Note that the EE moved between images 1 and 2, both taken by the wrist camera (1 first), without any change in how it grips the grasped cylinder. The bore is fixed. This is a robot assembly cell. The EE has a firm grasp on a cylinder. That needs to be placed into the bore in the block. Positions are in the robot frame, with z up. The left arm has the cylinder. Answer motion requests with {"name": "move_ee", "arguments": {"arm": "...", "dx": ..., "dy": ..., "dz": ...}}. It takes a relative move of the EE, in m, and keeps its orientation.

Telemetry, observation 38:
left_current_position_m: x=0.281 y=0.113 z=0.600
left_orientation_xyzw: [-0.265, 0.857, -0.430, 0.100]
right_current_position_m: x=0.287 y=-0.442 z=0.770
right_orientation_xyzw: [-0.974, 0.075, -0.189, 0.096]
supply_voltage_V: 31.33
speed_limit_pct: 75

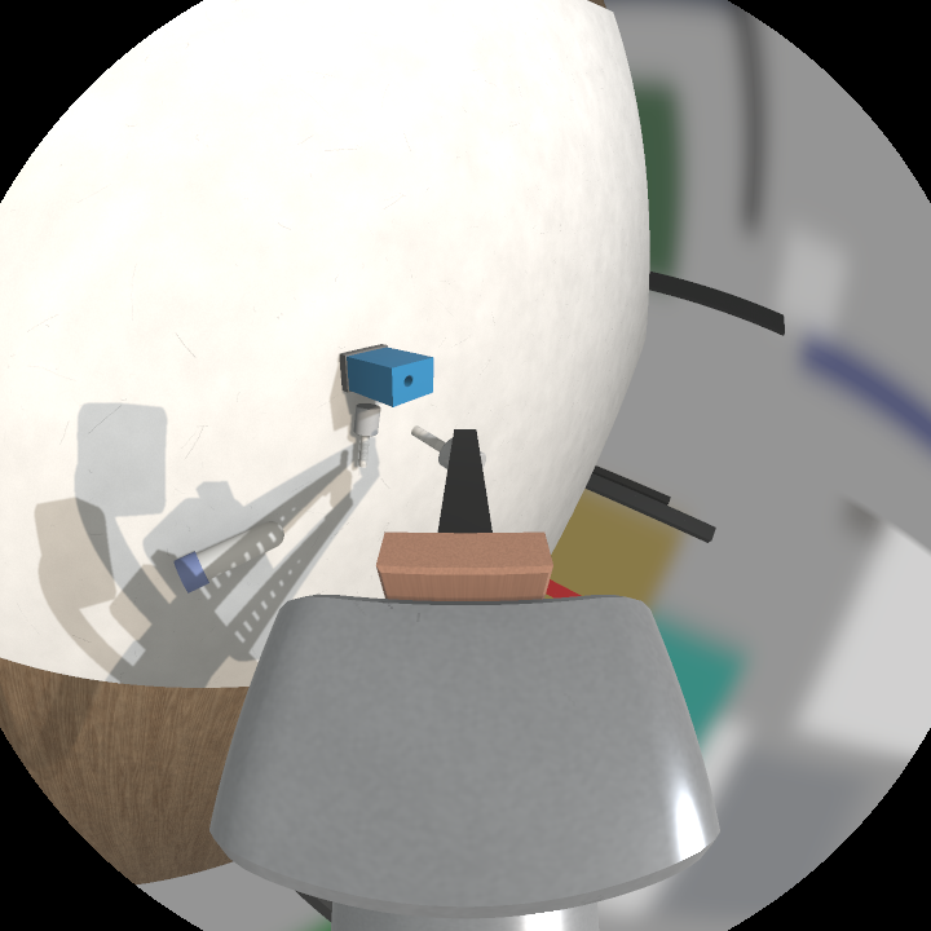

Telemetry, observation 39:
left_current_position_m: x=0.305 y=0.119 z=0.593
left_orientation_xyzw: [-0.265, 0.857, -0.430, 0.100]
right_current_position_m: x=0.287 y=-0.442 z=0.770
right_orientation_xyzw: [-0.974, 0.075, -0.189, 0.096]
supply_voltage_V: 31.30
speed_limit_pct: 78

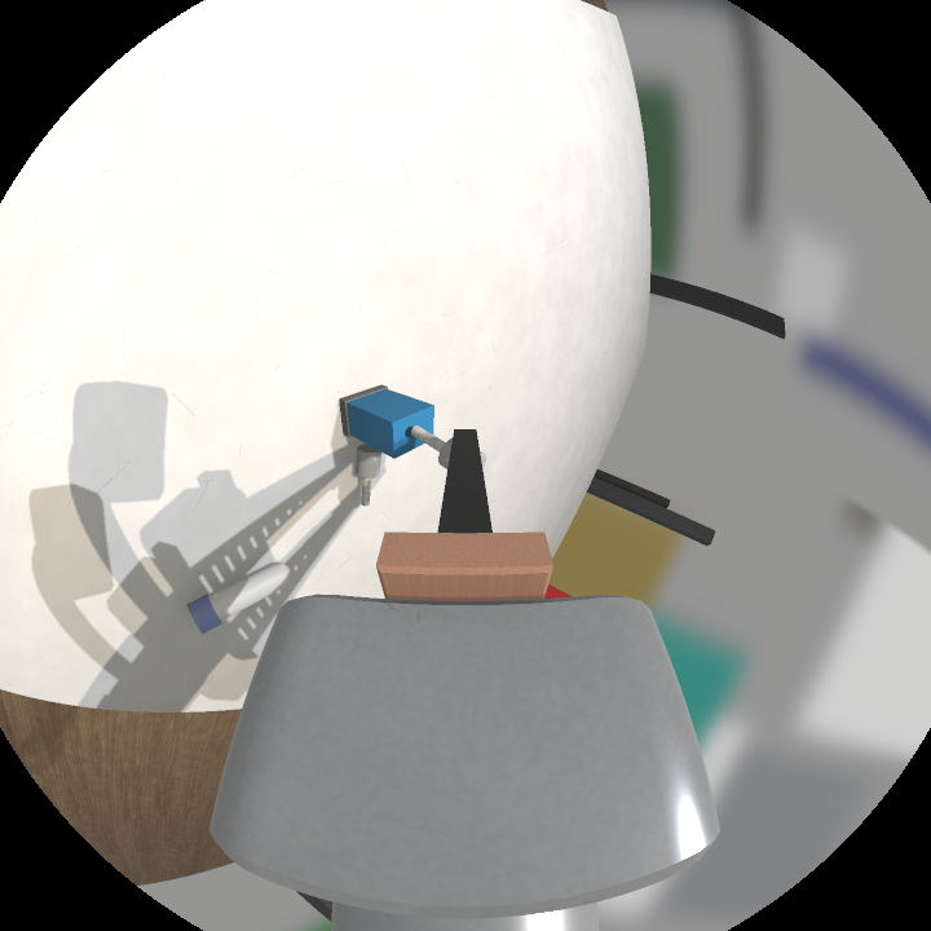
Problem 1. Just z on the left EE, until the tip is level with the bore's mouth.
{"name": "move_ee", "arguments": {"arm": "left", "dx": 0.000, "dy": 0.000, "dz": -0.001}}
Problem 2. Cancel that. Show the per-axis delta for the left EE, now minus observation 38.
x=0.024 y=0.006 z=-0.007
